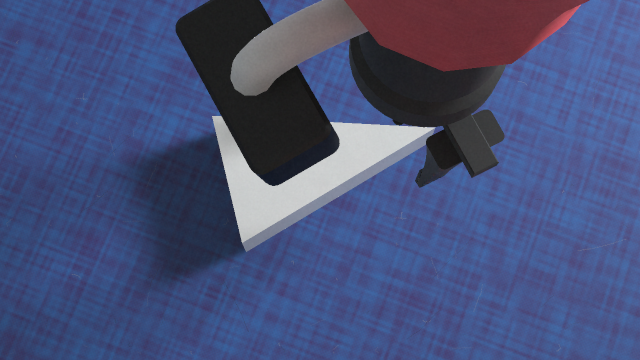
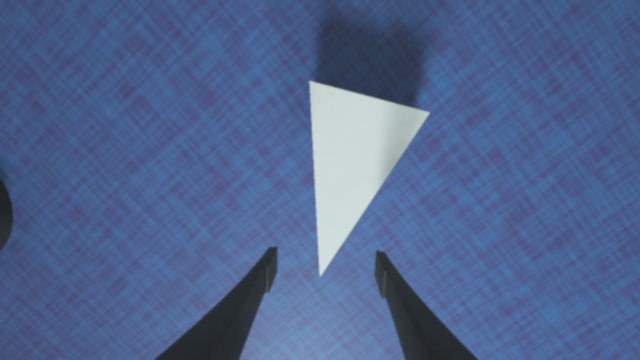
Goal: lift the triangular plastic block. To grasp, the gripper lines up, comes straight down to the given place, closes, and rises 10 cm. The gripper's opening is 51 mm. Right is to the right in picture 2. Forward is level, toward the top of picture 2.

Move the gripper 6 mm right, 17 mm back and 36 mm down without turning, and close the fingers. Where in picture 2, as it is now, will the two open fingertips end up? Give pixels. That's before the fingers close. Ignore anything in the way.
[297, 259] and [375, 262]

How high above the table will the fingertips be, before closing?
11 mm

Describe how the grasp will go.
It's held firmly, and lifts cleanly.

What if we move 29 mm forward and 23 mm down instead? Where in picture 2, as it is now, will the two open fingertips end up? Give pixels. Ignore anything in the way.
[283, 196] and [370, 199]

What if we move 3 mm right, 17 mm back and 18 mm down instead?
[289, 272] and [374, 275]

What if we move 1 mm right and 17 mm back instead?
[281, 287] and [376, 292]

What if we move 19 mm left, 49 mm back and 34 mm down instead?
[261, 304] and [336, 308]

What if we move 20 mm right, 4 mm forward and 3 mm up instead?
[314, 254] and [415, 258]
